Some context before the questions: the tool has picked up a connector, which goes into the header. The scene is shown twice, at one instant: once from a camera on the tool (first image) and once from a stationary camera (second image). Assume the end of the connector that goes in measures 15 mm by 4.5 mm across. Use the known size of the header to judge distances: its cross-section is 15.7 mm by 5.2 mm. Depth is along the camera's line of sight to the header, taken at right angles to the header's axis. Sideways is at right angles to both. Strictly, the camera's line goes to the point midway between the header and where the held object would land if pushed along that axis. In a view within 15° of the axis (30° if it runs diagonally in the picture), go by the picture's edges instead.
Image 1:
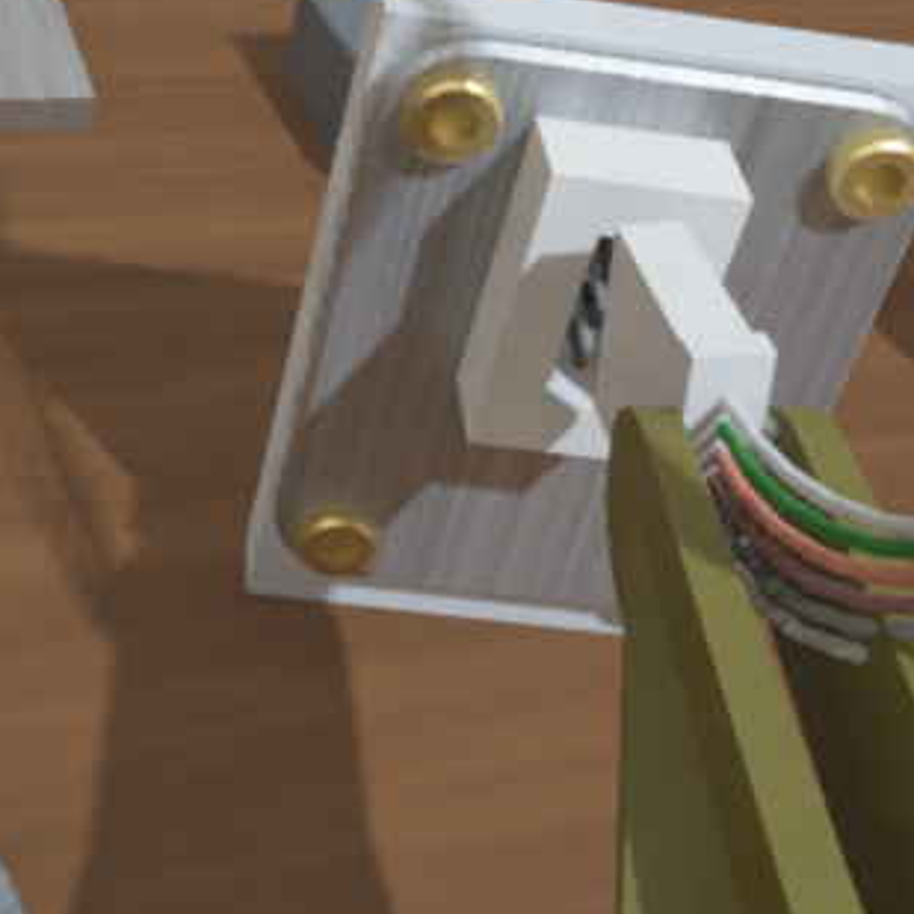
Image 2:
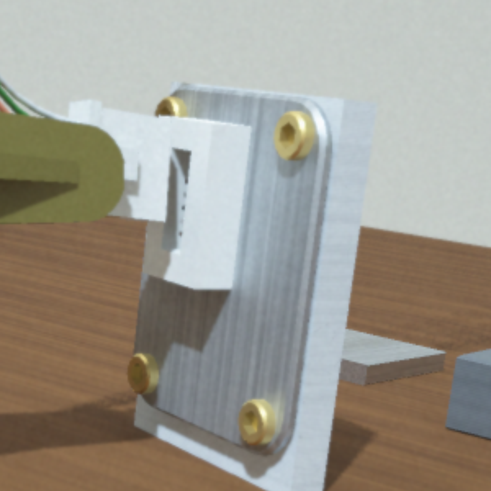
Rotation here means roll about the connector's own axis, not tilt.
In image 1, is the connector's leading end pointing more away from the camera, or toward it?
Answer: away
